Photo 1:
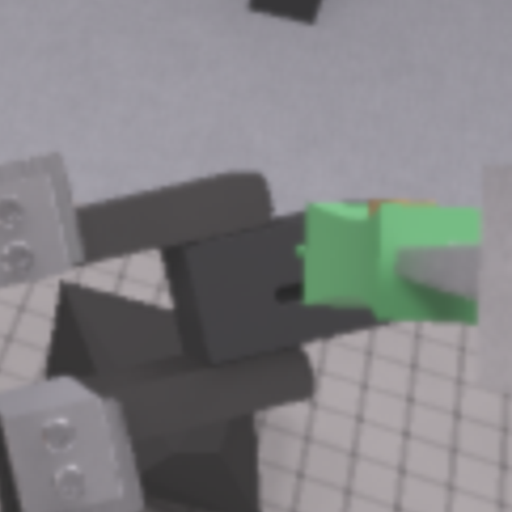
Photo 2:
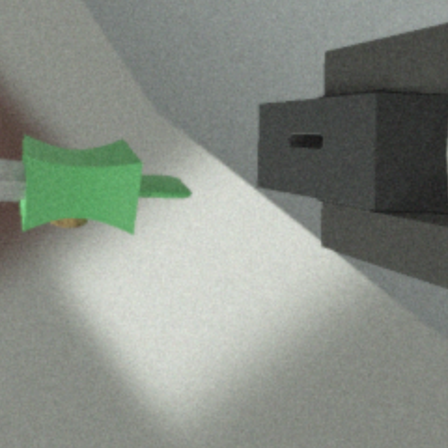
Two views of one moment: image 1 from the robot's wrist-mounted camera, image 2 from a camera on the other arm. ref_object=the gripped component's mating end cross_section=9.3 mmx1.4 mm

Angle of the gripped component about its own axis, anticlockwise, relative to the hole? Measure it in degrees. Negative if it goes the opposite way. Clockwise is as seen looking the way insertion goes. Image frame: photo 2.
-16
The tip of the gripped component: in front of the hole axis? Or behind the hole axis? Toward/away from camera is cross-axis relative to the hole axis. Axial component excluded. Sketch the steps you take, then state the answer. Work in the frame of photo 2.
Photo 2: tip at (184, 187), hole at (304, 140)
Photo 1: tip at (321, 252), hole at (306, 290)
Let g be the gap along the axis, d the offset away from photo 2's camera, and s the offset downward in photo 2
s ≈ 10.2 mm
In photo 2 it looks 19.5 mm out along the axis: 0.83 g + 0.56 d - 0.03 s = 19.5
In photo 1 it looks 0.8 mm out along the axis: 0.38 g + 0.82 d - 0.43 s = 0.8
Solving: g = 28.5 mm, d = -6.9 mm
Answer: In front
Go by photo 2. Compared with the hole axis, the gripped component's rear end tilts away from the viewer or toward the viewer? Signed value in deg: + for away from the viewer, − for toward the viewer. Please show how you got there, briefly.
If it were straight, the gripped component would be seen about 67° from end-on
It's seen about 69° from end-on
Its rear end leans 69 - 67 = 2° away from the viewer, so its tip points toward the viewer
Answer: +2
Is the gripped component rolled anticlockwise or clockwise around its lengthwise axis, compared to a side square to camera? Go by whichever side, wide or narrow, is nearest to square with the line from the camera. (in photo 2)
Clockwise
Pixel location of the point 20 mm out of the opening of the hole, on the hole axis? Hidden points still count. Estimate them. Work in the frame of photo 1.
(359, 302)
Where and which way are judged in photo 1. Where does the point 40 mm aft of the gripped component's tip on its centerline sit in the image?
(485, 269)
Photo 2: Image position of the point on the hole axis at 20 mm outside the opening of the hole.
(211, 136)
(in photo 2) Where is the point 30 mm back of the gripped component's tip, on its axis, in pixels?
(27, 180)
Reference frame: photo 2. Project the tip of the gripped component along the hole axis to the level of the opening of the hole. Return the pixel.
(327, 192)
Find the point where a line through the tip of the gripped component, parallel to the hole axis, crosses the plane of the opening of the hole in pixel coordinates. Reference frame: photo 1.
(251, 242)
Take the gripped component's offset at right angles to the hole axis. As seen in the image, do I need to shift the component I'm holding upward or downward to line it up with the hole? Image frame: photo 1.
downward
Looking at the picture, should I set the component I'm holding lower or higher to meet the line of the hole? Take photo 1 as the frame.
lower
